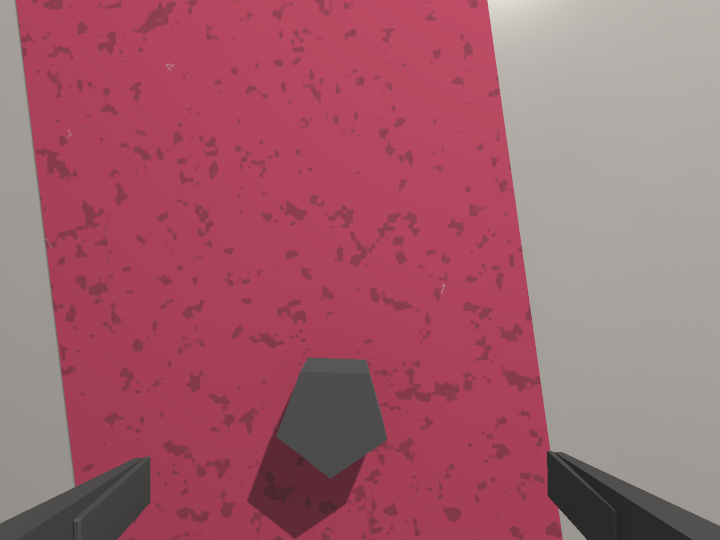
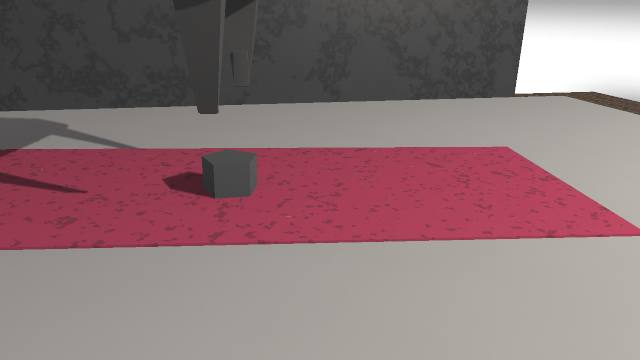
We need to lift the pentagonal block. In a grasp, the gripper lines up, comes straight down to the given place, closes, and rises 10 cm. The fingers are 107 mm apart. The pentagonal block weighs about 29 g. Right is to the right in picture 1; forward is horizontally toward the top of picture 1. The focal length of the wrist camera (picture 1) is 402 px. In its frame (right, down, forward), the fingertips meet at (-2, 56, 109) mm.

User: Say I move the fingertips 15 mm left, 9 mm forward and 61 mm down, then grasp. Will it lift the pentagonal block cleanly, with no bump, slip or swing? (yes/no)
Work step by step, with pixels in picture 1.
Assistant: Open fingertips: (187, 383) and (441, 381)
Their height above the table: 13 mm
Way in: clear.
The fingers overlap it by 14 mm from their tips.
Width at the pads: 33 mm
Once gripped, the pads press on it about 20° from head-on.
Weight: about 29 g
Center of mass: (334, 408), 11 mm horizontally from the middle of where it's gripped
The pads can hold that.
Answer: yes

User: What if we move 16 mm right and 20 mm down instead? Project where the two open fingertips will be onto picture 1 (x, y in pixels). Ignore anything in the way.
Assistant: (234, 446) and (566, 442)

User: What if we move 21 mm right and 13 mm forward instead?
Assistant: (228, 429) and (619, 425)

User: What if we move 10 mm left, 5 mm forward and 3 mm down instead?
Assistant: (120, 456) and (507, 451)
